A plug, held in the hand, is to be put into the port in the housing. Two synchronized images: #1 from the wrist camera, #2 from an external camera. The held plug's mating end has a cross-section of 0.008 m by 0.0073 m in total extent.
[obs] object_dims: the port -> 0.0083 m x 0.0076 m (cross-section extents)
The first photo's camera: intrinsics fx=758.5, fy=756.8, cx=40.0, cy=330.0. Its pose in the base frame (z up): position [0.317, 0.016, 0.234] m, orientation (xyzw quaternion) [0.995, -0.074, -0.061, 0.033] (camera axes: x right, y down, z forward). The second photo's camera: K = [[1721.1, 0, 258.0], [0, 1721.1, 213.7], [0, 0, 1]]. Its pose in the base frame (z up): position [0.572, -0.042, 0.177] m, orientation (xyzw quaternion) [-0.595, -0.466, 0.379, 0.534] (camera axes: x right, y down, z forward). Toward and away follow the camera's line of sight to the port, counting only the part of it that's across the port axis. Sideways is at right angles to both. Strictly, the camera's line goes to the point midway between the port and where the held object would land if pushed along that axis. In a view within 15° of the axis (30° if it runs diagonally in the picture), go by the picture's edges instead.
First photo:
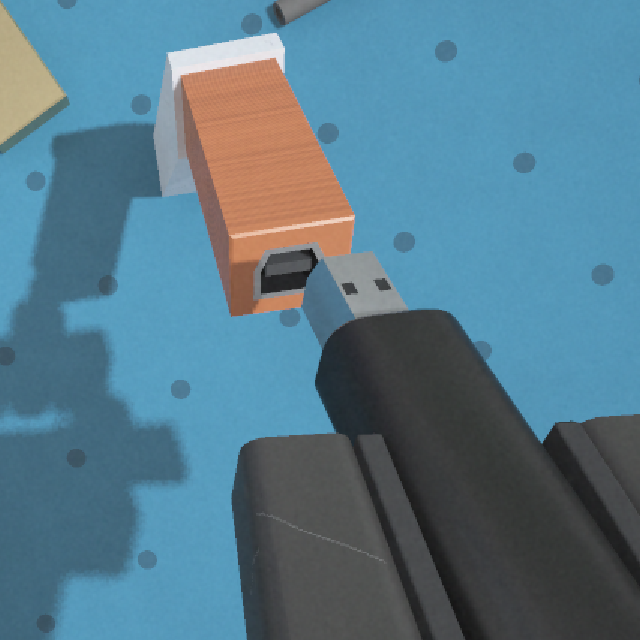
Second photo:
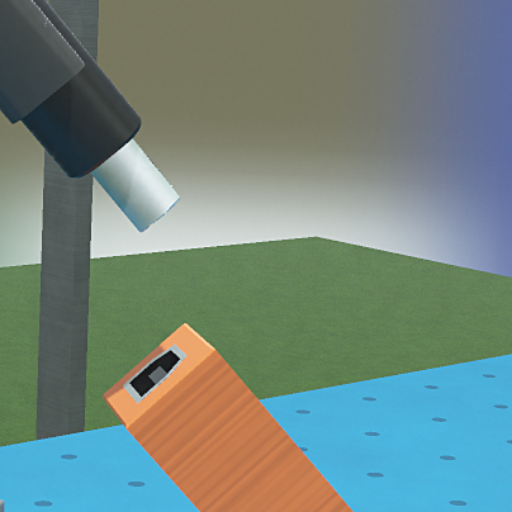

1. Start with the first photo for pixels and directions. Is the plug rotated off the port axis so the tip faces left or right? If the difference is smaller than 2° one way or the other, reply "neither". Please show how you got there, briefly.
Tip at (340, 277)
30 mm back along its center line: (464, 501)
If it were straight, that would be at (439, 505)
The difference has a component of 24.7 px right
At about 12.55 px/mm, that's 24.7 / 12.55 = 2.0 mm
Its back end leans asin(2.0 / 30) = 4° that way, so its tip points left
Answer: left
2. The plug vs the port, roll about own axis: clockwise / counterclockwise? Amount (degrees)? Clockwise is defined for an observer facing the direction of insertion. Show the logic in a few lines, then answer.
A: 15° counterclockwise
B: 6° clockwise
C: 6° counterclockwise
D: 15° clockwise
Across its tip, its midline runs from (305, 281) to (374, 273)
Matched to the port, that would run from (305, 284) to (375, 270)
So it's rolled about 6° clockwise
Answer: B
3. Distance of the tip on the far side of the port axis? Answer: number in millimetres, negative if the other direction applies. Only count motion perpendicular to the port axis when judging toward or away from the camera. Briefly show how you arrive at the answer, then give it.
The first photo: tip at (340, 277), port at (289, 271)
The second photo: tip at (156, 209), port at (155, 372)
Let g be the gap along the axis, d the offset away from the first photo's camera, and s the offset to the right in the first photo
s ≈ 5.3 mm
In the first photo it looks 2.6 mm out along the axis: 0.7 g + 0.71 d - 0.02 s = 2.6
In the second photo it looks 17.0 mm out along the axis: 0.95 g - 0.1 d - 0.31 s = 17.0
Solving: g = 18.1 mm, d = -14.1 mm
Answer: -14.1
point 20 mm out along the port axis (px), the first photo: (328, 374)
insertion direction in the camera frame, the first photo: [-0.01, -0.71, 0.70]
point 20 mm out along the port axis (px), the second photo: (66, 269)
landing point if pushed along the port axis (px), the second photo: (235, 304)
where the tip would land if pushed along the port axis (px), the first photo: (300, 186)
